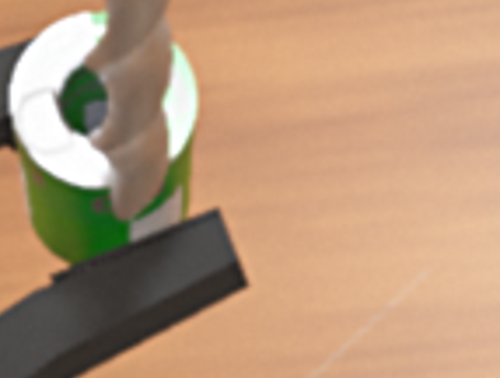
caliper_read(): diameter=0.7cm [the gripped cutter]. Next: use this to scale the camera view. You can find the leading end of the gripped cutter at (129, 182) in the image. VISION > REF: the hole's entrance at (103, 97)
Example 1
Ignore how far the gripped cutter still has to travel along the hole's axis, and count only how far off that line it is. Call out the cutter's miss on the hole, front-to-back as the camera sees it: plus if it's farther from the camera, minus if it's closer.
-8 mm
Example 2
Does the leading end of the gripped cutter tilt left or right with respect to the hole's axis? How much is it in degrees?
0°
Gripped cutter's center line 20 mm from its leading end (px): (128, 94)
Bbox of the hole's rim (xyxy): [58, 55, 149, 140]
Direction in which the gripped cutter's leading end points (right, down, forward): [0.04, 0.48, 0.87]
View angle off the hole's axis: 22°
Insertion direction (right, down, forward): [0.04, 0.48, 0.87]
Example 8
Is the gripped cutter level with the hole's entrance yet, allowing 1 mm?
Yes
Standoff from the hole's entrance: 0 mm
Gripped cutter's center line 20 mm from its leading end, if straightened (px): (128, 94)
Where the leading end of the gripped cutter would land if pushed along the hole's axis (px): (129, 182)
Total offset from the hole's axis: 8 mm
